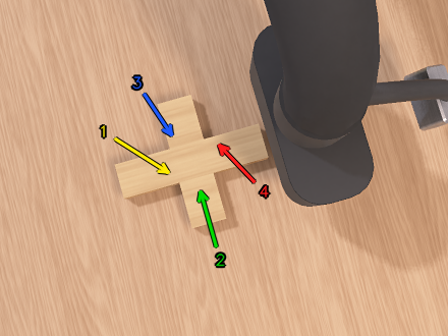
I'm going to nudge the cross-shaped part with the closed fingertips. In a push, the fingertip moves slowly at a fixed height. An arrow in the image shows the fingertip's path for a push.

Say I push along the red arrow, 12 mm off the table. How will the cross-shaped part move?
It slides, and turns counterclockwise by about 20° (seen from above).
